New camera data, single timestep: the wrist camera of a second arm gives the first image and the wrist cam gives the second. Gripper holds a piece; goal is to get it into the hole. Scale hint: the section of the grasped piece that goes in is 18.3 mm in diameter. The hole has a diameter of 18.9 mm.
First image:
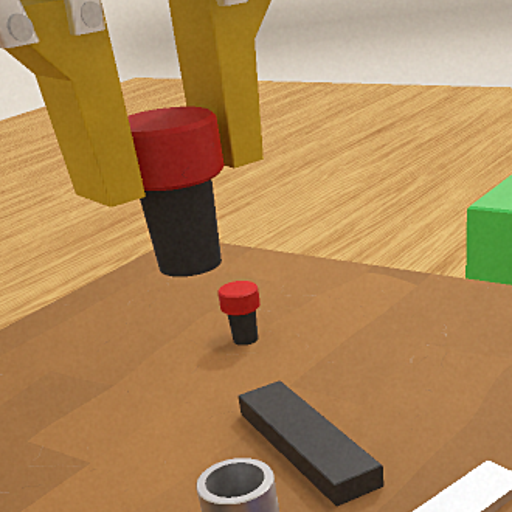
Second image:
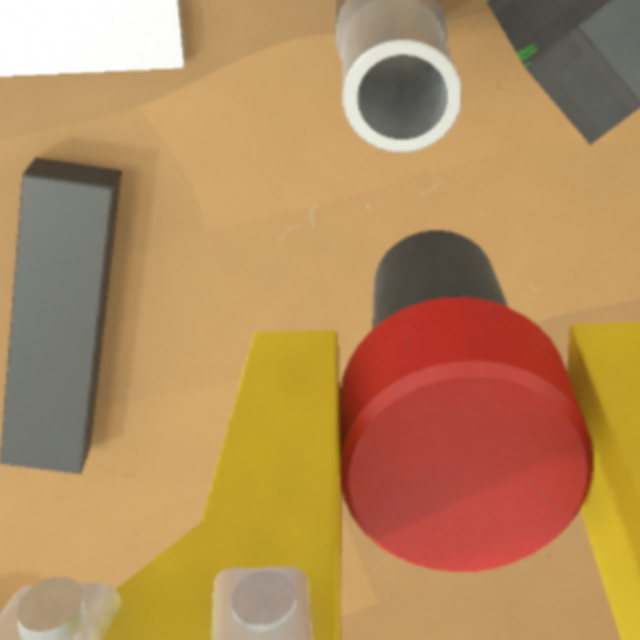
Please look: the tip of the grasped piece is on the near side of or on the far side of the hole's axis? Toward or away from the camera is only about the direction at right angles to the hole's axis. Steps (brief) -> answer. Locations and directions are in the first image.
The first image: tip at (190, 264), hole at (234, 479)
The second image: tip at (434, 284), hole at (402, 97)
Let g be the gap along the axis, d the offset away from the first image's camera, and s the offset to the right in the first image
s ≈ -0.6 mm
In the first image it looks 57.7 mm out along the axis: 0.82 g + 0.57 d = 57.7
In the second image it looks -0.1 mm across the axis (right is positive): -0.63 d - 0.78 s = -0.1
Solving: g = 69.7 mm, d = 0.9 mm
Answer: far side
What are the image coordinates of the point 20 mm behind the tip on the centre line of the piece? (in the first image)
(175, 186)
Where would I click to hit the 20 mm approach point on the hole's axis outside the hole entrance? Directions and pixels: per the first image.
(224, 425)
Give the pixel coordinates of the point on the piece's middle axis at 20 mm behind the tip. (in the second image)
(450, 378)
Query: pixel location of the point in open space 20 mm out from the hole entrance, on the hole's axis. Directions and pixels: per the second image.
(409, 135)
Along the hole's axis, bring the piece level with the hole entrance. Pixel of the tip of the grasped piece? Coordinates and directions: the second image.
(402, 102)
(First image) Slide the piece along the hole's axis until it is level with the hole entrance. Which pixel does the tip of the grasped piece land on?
(232, 478)
